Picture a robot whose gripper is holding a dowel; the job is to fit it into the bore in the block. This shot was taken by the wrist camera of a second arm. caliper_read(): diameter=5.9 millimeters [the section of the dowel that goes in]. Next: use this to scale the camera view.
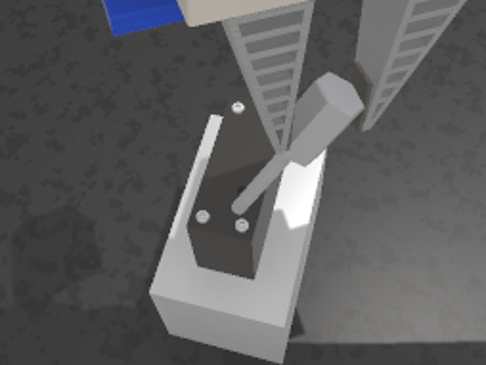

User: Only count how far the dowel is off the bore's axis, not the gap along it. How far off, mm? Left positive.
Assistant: 2.7 mm
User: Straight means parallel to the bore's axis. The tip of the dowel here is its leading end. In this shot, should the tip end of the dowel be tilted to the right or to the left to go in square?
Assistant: It should be tilted to the right.
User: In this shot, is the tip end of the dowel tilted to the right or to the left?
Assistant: It's tilted to the left.
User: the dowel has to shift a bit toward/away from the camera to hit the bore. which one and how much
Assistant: away, 7.7 mm
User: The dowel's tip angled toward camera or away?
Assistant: toward
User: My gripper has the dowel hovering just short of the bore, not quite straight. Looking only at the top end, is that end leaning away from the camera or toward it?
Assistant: Away from the camera.
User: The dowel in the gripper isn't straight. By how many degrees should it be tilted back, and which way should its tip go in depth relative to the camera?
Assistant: 7.8°, tip away from the camera
